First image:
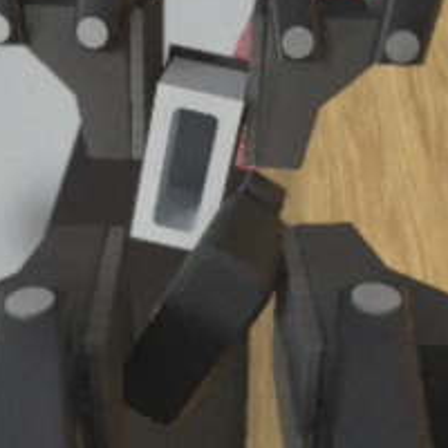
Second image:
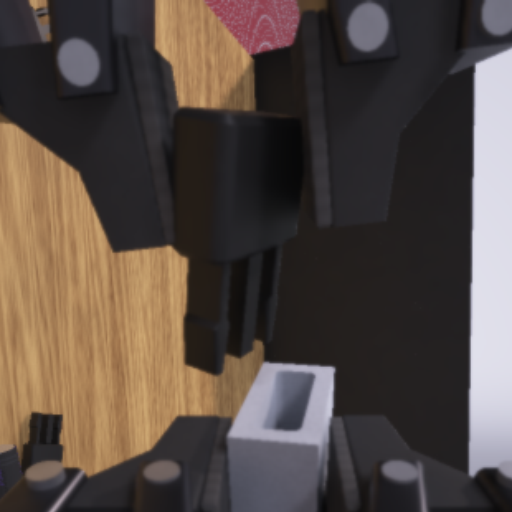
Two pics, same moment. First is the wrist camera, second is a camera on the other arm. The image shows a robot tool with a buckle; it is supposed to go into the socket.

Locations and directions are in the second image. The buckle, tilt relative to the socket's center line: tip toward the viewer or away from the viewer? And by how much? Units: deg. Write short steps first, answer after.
If it were straight, the buckle would be seen about 68° from end-on
It's seen about 64° from end-on
Its rear end leans 68 - 64 = 4° toward the viewer, so its tip points away from the viewer
Answer: 4 degrees away
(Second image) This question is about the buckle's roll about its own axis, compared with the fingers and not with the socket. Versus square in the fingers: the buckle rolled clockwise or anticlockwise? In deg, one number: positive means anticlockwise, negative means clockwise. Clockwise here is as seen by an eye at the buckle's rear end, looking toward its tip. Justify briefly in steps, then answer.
Across its tip, its midline runs from (215, 345) to (246, 356)
Square in the fingers, that would run from (212, 349) to (249, 352)
So it's rolled about 30° clockwise
Answer: -30
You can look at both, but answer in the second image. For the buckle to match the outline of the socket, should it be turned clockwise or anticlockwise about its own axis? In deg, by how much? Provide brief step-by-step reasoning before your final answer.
Across its tip, its midline runs from (215, 345) to (246, 356)
Matched to the socket, that would run from (212, 347) to (249, 354)
So it's rolled about 18° clockwise
Answer: 18 degrees anticlockwise
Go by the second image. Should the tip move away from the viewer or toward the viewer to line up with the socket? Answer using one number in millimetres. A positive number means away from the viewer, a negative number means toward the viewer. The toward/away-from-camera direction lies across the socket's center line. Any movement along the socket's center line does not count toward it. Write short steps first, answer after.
The second image: tip at (230, 351), socket at (287, 397)
The first image: tip at (240, 224), socket at (184, 172)
Let g be the gap along the axis, d the offset away from the second image's camera, and s the offset to the right in the second image
s ≈ -9.3 mm
In the second image it looks 7.9 mm out along the axis: 0.89 g + 0.46 d + 0.03 s = 7.9
In the first image it looks 5.0 mm out along the axis: 0.38 g + 0.88 d + 0.3 s = 5.0
Solving: g = 5.9 mm, d = 6.3 mm
Answer: -6.3
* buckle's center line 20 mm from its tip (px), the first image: (214, 282)
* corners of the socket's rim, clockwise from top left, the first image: (173, 105), (220, 116), (194, 234), (151, 224)
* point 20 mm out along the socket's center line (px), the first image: (166, 225)
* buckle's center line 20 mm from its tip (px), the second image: (239, 232)
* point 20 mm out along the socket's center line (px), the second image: (287, 277)
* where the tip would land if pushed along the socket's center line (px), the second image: (232, 382)
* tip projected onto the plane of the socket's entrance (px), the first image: (242, 209)
